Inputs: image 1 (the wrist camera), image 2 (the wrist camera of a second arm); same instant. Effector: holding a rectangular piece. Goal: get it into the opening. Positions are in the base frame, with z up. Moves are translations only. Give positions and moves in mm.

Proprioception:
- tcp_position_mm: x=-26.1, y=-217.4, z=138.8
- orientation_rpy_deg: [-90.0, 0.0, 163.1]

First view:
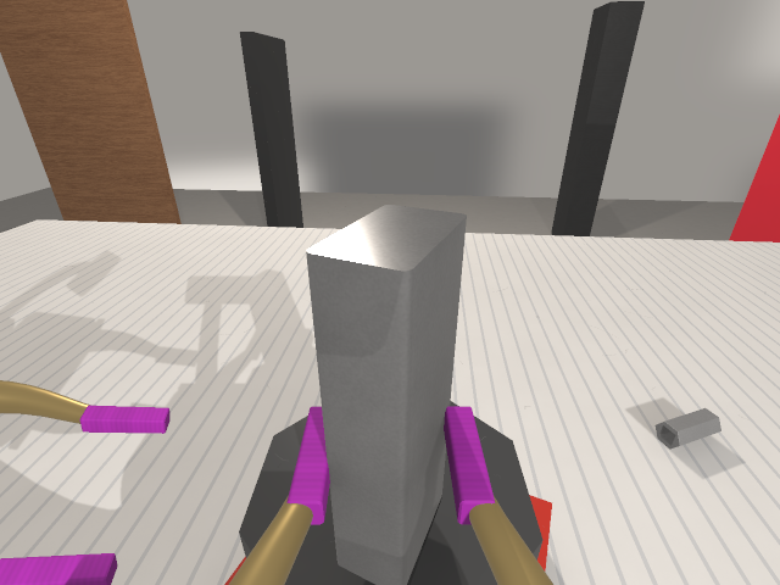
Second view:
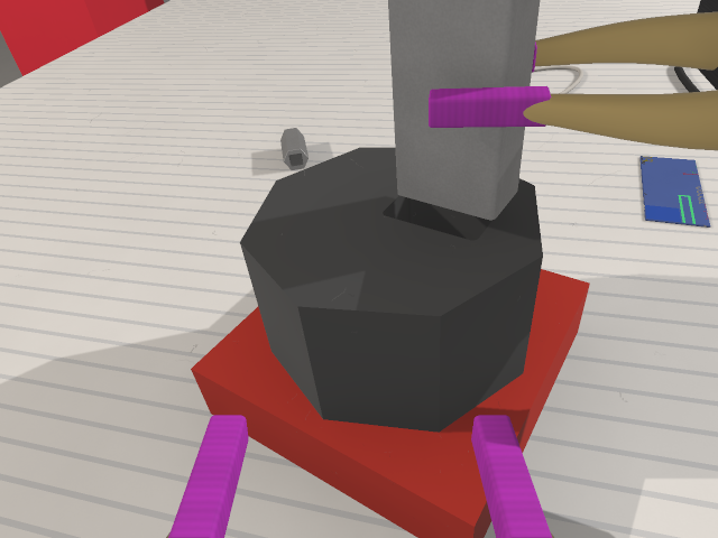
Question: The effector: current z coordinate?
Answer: 138.8 mm
